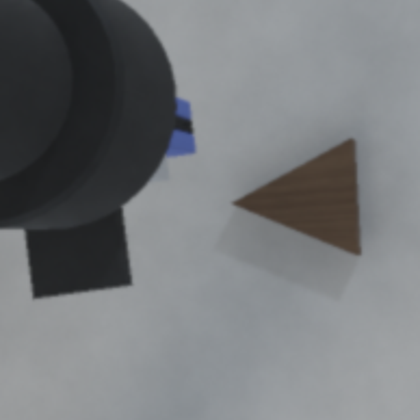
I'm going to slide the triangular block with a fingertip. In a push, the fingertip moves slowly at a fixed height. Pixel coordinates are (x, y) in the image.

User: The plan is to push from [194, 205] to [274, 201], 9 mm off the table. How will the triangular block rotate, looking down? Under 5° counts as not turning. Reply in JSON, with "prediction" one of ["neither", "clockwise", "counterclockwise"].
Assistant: {"prediction": "neither"}
